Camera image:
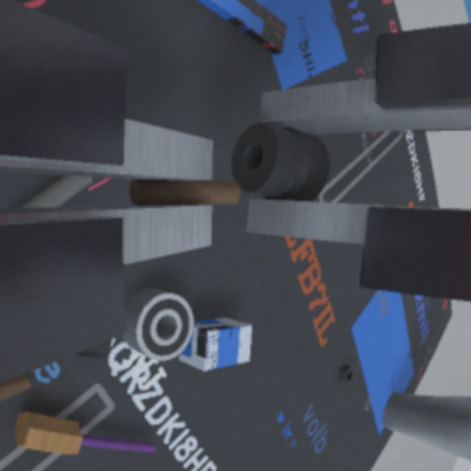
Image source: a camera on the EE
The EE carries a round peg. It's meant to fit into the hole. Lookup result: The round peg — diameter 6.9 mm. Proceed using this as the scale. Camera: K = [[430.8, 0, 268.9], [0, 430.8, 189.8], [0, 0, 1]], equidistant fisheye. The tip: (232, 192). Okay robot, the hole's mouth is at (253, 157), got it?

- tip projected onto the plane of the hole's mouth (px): (250, 195)
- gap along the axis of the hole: 6.9 mm
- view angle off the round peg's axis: 52°
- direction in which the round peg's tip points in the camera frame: [0.74, 0.00, 0.68]
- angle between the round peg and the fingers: 28°
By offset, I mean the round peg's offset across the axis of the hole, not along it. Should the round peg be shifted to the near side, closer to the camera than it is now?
No
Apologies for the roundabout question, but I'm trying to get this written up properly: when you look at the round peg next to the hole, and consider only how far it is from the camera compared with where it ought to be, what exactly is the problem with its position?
It's too close to the camera
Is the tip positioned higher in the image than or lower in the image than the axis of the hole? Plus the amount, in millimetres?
lower, 11.7 mm
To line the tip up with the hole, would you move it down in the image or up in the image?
up
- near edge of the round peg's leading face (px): (240, 194)
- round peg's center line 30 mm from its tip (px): (140, 192)
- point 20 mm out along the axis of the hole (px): (200, 143)
